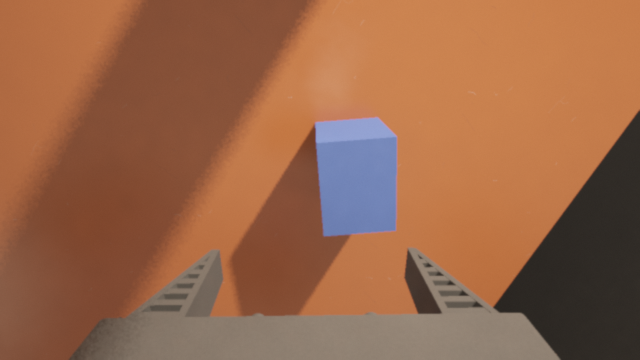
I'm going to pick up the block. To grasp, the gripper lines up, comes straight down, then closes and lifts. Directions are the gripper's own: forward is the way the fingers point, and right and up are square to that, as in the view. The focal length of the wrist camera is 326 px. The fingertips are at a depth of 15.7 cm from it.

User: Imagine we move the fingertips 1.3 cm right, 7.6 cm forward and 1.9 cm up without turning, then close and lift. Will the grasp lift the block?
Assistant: Yes

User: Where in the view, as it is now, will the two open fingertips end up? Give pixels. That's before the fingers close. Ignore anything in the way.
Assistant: (267, 173) and (398, 172)

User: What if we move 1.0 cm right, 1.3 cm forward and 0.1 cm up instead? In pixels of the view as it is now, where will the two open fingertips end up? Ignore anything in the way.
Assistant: (248, 248) and (418, 246)

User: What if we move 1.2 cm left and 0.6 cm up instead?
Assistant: (193, 253) and (381, 252)

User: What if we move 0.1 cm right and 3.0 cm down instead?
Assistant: (229, 313) and (402, 311)

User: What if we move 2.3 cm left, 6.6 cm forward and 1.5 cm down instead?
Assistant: (216, 225) and (345, 224)
